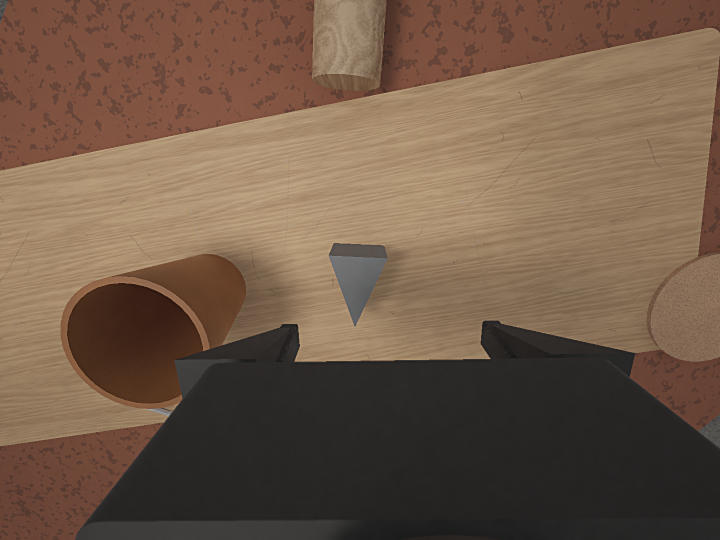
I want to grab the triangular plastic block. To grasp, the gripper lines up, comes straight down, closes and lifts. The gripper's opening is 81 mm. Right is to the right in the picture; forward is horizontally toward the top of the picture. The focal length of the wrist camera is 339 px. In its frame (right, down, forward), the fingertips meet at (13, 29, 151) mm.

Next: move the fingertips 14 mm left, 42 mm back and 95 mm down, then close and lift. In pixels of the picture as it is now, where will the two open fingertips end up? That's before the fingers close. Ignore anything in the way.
(306, 325) and (414, 323)

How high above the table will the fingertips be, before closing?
17 mm

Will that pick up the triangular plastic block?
No

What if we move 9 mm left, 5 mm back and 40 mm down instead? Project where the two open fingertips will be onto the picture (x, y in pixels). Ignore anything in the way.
(297, 310) and (441, 308)

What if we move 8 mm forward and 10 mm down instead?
(302, 310) and (475, 307)

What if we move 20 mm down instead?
(306, 316) and (467, 313)

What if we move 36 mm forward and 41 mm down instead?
(309, 238) and (462, 235)

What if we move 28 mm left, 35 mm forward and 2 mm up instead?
(225, 262) and (421, 258)

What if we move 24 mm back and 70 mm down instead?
(320, 319) and (442, 316)

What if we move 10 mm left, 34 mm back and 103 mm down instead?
(312, 312) and (418, 310)

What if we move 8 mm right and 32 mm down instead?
(325, 307) and (476, 304)
